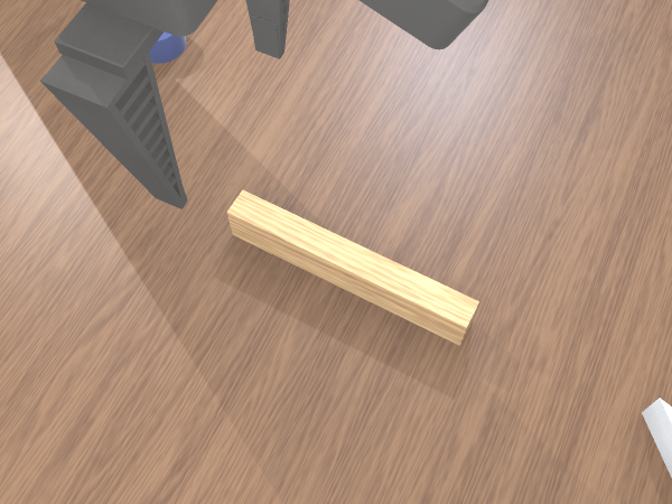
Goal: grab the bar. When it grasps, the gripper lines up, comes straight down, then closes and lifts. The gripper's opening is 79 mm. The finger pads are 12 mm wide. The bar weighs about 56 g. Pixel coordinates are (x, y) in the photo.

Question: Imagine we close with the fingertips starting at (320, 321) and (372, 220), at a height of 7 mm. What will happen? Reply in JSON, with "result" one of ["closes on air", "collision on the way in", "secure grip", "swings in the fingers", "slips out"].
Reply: {"result": "secure grip"}
